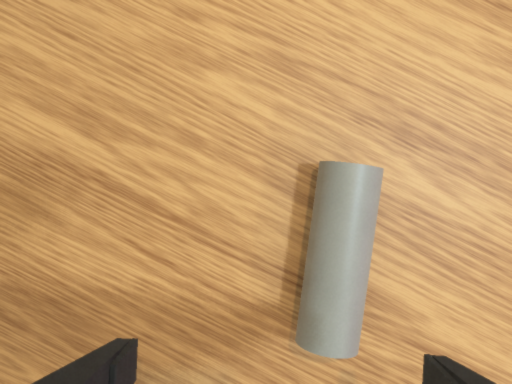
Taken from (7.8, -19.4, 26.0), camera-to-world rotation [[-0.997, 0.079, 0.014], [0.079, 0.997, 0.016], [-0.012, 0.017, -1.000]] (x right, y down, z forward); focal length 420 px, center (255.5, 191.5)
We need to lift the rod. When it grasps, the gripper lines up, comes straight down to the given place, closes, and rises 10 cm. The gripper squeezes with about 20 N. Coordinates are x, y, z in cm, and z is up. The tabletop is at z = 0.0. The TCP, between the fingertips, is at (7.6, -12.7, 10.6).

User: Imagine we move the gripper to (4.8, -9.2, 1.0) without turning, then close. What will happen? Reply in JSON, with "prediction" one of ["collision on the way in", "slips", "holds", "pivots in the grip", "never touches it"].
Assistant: {"prediction": "slips"}
